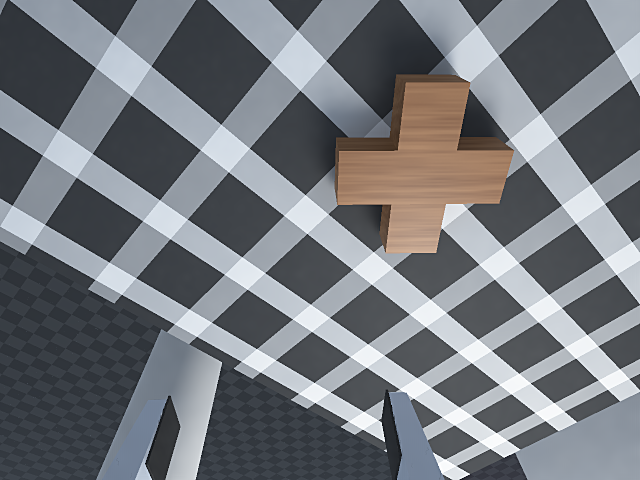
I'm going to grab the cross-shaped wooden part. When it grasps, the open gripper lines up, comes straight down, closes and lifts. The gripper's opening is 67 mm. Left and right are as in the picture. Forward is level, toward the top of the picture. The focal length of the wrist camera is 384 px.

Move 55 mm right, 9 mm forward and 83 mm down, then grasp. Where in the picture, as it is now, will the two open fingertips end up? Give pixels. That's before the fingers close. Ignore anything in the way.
(331, 245) and (464, 242)

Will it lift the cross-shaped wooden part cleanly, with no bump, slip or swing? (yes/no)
yes

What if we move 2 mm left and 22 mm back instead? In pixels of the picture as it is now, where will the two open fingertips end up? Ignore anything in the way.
(184, 450) and (373, 444)

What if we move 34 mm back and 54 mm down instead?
(221, 353) and (358, 349)

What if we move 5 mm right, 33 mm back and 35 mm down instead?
(225, 385) and (375, 381)

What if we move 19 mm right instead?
(234, 409) and (440, 403)

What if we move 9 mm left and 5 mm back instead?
(150, 421) and (354, 415)

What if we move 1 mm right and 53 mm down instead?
(213, 301) and (365, 298)

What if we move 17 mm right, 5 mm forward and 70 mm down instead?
(251, 268) and (393, 265)

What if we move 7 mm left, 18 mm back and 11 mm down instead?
(175, 413) and (355, 408)
